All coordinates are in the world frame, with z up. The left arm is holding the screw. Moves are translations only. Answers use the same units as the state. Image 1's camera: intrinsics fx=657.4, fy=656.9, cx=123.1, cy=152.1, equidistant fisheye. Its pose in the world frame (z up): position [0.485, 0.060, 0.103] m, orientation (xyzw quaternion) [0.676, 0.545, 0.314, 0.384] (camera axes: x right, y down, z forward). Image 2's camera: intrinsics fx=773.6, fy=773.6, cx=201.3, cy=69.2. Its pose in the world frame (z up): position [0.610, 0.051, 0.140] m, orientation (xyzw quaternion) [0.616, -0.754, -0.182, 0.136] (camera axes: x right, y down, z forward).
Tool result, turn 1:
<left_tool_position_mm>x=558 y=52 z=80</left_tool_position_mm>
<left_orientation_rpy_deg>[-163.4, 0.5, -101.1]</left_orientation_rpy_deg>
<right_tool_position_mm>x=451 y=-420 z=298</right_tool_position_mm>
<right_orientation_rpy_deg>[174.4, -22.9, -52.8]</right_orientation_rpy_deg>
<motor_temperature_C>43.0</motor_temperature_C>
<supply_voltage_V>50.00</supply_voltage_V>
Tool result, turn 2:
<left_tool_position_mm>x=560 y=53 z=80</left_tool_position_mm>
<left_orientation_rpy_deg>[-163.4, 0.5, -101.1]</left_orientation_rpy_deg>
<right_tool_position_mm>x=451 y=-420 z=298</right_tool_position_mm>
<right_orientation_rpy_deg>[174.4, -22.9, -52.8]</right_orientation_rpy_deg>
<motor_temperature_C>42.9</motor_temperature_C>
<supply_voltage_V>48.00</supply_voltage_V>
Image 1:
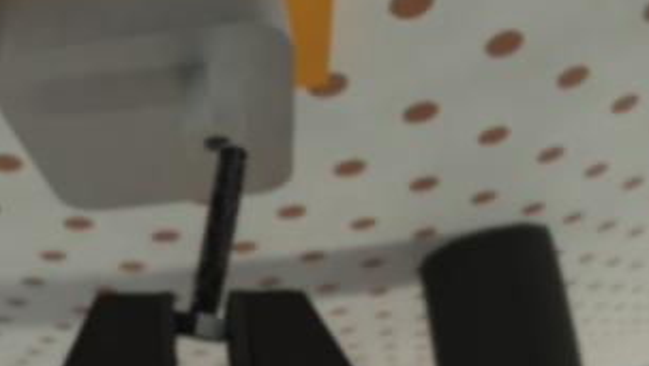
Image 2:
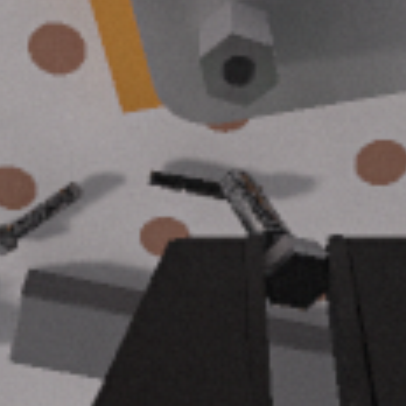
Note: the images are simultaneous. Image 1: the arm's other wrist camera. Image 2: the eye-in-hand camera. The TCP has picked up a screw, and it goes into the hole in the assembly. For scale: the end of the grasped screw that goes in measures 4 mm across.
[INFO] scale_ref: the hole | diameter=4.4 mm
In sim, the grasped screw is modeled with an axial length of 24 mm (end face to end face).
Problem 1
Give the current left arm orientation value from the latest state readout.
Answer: [-163.4, 0.5, -101.1]
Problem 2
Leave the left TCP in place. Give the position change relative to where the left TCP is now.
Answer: x=0 y=0 z=0
